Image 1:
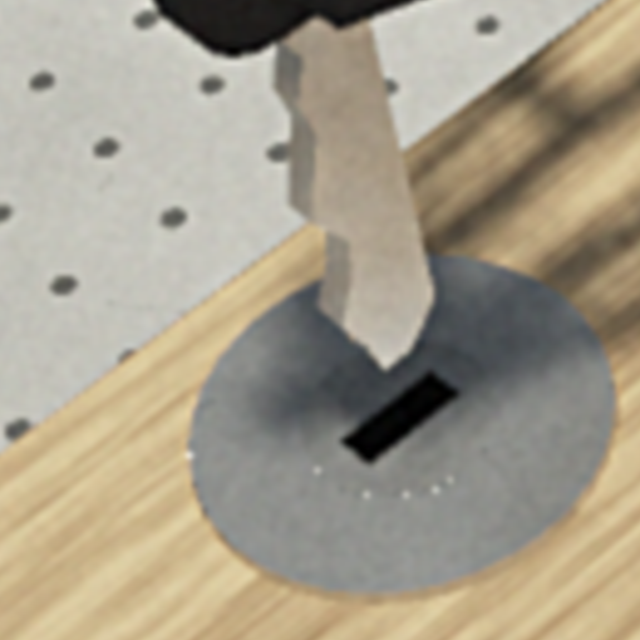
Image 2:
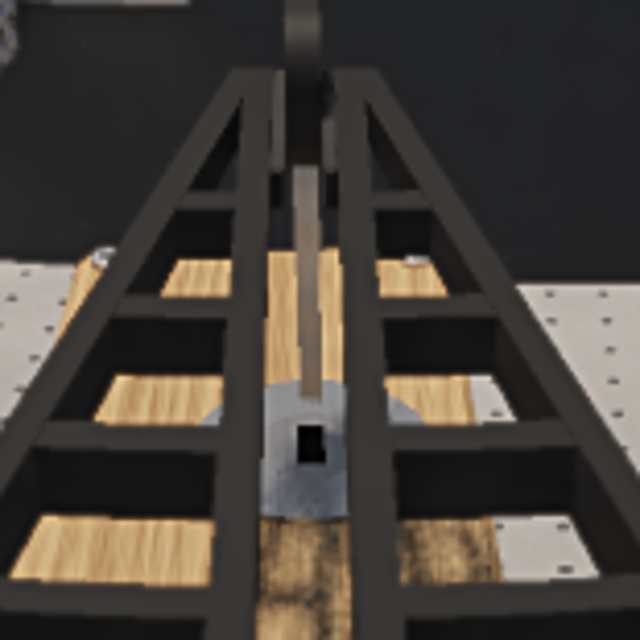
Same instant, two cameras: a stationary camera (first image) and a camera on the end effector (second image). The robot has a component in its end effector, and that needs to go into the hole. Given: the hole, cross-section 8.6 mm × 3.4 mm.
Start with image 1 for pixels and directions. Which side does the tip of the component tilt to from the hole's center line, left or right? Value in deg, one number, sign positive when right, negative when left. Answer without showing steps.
0

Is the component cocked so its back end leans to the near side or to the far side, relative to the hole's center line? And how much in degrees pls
0 deg
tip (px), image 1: [385, 348]
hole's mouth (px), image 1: [400, 418]
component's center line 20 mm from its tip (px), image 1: [336, 149]
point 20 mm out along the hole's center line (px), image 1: [352, 224]
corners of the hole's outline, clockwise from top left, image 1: [338, 441], [430, 369], [462, 394], [369, 467]
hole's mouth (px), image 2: [311, 444]
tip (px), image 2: [311, 399]
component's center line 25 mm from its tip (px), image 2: [307, 220]
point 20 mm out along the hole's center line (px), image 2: [308, 308]
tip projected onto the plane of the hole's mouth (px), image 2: [312, 445]
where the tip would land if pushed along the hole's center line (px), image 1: [401, 414]
